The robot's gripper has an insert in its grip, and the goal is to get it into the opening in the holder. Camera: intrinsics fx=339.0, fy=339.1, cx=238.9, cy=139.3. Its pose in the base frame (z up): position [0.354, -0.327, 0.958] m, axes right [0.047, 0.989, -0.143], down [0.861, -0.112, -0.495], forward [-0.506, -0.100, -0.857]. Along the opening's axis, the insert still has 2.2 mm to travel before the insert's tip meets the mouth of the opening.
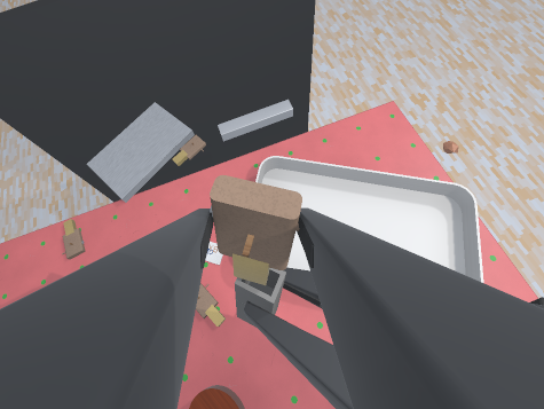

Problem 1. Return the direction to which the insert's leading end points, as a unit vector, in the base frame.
[0.19, -0.13, -0.97]
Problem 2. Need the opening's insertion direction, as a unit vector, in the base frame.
[0.19, -0.13, -0.97]
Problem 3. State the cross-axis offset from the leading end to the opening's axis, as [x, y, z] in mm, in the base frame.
[1.8, 2.9, 0.0]
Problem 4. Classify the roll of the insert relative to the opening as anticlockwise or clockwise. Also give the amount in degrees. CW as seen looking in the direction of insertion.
anticlockwise, 10°
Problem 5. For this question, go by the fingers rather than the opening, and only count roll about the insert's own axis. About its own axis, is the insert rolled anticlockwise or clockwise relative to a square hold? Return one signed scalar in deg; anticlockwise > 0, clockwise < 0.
-16
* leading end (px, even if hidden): [252, 270]
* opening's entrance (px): [260, 277]
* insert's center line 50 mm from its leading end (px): [255, 200]
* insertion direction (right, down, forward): [0.01, 0.66, 0.75]
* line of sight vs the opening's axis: 19°
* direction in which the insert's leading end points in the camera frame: [0.01, 0.66, 0.75]
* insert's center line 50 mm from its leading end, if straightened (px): [255, 200]
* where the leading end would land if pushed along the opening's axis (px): [252, 273]
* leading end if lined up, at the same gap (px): [260, 275]
